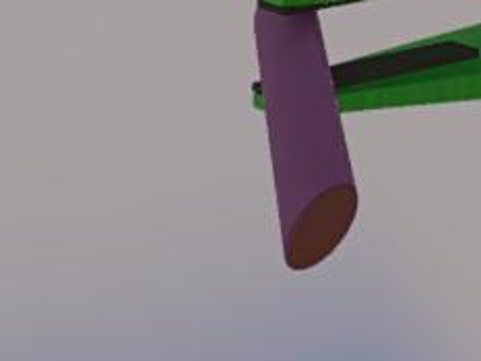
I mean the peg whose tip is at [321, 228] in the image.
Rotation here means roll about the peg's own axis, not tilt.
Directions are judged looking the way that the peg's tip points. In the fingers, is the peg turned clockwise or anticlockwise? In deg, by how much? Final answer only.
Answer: Anticlockwise, 30.5°
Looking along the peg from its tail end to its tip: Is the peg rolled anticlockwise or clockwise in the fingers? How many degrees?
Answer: Anticlockwise, 30.5°
